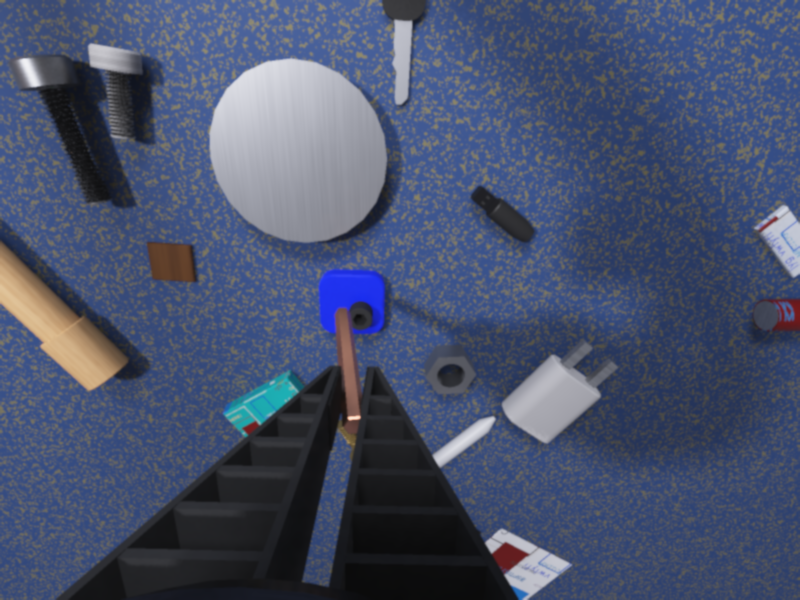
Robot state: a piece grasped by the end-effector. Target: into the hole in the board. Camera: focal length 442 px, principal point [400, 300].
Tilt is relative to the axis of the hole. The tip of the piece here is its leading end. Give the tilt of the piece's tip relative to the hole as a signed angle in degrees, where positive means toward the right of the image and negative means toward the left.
-8°

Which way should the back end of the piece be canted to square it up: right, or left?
It should be canted left.

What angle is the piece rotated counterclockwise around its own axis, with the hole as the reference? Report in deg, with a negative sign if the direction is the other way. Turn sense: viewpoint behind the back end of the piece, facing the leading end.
+1

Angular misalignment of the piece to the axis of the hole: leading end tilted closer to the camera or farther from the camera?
farther

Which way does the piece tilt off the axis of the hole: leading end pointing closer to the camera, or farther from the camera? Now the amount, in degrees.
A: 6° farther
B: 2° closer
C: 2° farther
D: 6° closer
C

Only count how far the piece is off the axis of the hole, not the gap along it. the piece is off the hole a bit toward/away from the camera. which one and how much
toward, 18 mm

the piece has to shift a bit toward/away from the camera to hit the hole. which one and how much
away, 18 mm

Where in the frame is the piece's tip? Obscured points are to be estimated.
[342, 313]

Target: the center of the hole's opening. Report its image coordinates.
[359, 319]

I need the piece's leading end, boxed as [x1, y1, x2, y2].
[335, 307, 348, 318]

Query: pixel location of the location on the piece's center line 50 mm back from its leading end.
[349, 375]

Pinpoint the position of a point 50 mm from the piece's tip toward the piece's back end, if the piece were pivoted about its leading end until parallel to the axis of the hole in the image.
[329, 377]

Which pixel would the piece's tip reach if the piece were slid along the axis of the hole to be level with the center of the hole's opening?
[347, 286]
